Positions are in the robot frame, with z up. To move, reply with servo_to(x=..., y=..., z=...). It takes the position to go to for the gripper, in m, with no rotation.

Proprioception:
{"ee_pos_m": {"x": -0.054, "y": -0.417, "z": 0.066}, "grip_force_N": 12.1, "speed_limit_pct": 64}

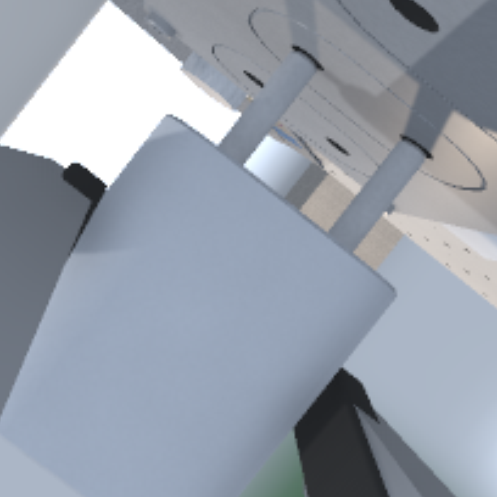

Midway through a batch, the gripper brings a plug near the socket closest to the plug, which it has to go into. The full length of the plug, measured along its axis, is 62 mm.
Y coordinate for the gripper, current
-0.417

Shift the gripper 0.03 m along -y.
servo_to(x=-0.054, y=-0.447, z=0.066)
